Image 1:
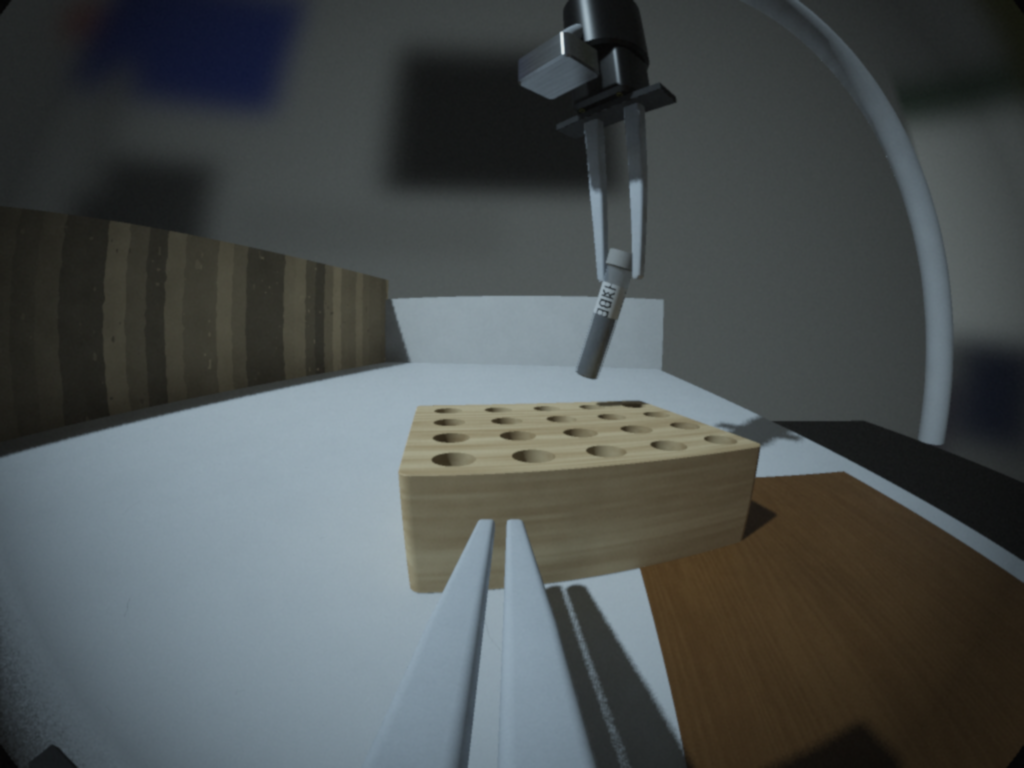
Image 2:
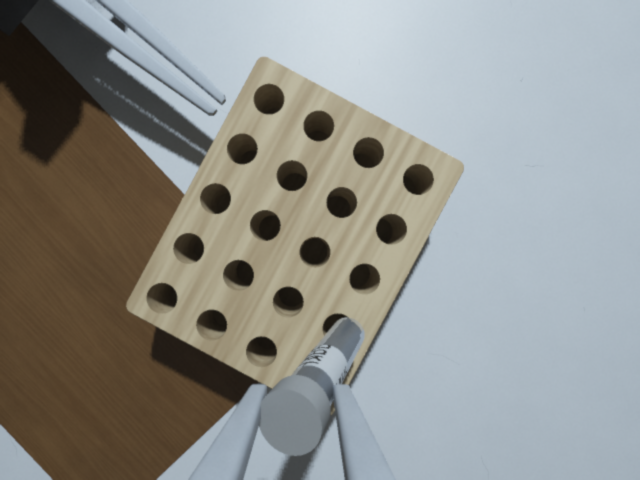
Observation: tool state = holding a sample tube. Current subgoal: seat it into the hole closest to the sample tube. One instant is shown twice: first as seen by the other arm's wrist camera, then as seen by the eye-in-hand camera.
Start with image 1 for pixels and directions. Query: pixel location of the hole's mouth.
(591, 407)
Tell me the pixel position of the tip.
(586, 375)
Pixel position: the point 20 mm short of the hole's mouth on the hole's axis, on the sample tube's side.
(593, 378)
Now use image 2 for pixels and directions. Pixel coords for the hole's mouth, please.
(338, 328)
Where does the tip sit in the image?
(348, 333)
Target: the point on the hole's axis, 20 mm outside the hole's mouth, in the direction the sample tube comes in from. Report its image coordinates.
(340, 337)
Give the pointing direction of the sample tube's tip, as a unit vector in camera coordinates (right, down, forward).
[0.30, -0.08, 0.95]
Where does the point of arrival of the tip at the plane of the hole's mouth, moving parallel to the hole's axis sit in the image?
(344, 324)
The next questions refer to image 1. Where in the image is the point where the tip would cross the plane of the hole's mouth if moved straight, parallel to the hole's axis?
(585, 406)
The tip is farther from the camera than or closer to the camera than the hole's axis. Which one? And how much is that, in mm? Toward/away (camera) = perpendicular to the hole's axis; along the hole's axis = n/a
Farther, 0.4 mm
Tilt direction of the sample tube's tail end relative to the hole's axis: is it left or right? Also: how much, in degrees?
Right, 16.5 degrees
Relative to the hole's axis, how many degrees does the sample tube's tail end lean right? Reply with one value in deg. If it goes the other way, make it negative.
16.5
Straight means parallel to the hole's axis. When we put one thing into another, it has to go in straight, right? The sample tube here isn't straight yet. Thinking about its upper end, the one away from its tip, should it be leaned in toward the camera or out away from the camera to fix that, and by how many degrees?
Out away from the camera, 7.7 degrees.
